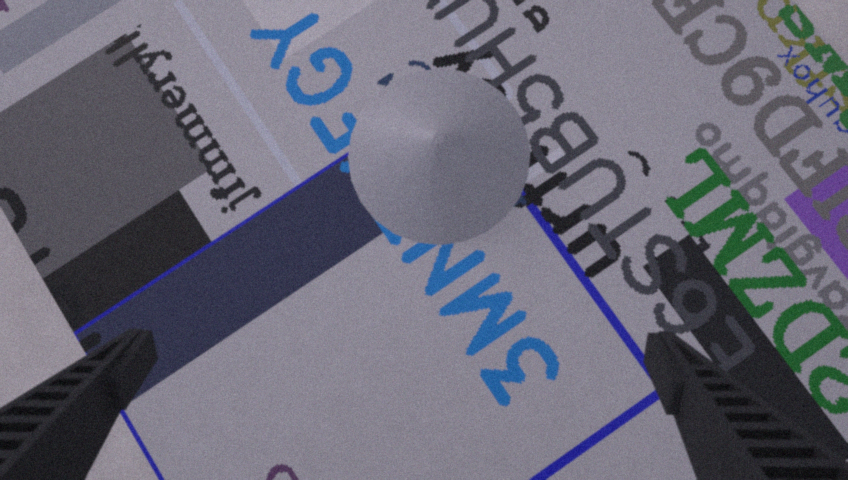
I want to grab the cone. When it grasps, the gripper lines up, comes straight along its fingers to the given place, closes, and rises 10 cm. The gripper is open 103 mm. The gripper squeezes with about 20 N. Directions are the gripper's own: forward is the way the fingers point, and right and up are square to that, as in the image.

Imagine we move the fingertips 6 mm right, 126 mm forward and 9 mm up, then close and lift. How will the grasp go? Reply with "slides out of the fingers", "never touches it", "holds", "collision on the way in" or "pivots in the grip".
slides out of the fingers

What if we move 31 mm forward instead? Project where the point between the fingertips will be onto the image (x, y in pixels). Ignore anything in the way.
[405, 275]

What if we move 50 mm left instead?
[163, 343]

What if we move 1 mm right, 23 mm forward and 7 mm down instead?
[408, 313]

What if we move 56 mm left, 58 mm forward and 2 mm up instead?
[217, 221]

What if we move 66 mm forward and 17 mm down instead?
[412, 268]

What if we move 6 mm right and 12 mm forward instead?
[426, 314]
